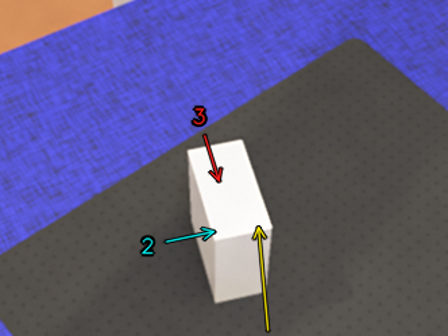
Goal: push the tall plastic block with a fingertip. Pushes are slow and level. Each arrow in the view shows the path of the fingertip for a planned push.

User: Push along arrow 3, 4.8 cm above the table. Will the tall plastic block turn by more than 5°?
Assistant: No.
